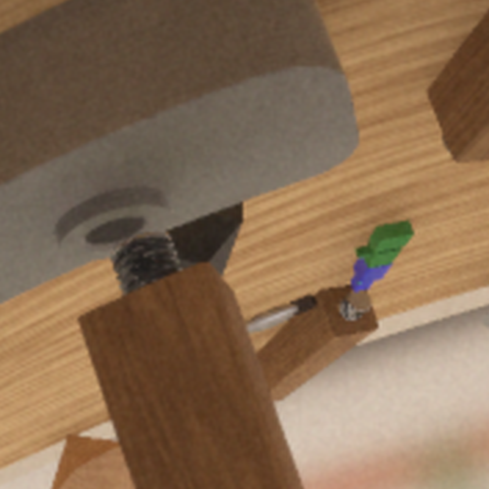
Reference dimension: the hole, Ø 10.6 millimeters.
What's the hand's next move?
Shift the gripped workpiece 3 mm left and 12 mm farther from the camera. Then push it straight in.
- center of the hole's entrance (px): (116,234)
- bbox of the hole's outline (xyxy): [85, 218, 147, 248]
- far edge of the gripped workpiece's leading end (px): (142,256)
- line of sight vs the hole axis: 67°
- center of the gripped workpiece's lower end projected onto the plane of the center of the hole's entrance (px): (126,200)
